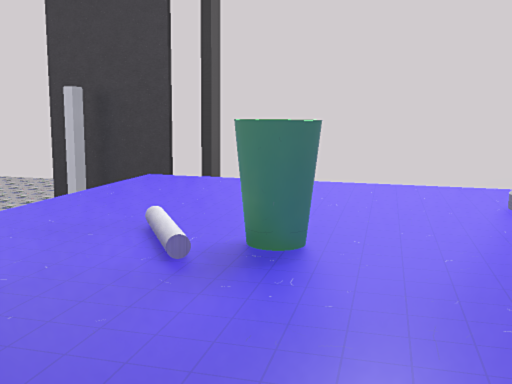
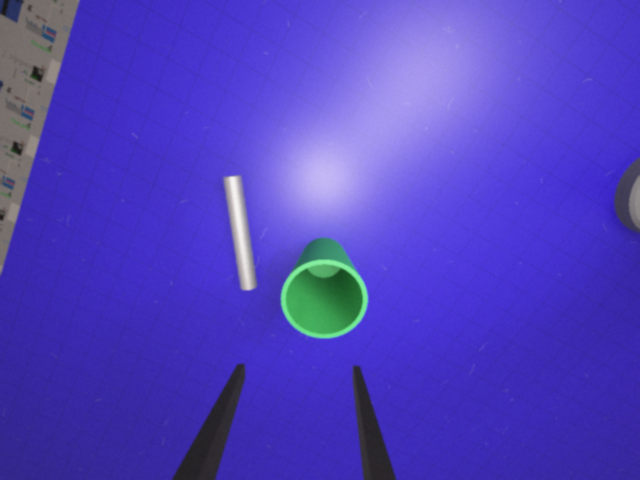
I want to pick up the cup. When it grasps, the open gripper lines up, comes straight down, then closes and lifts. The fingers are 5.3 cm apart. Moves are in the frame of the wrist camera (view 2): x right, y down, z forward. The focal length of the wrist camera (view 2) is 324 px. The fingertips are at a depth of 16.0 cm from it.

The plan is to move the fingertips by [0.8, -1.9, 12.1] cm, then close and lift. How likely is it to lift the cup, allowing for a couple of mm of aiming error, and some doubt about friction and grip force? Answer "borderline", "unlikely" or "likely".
borderline
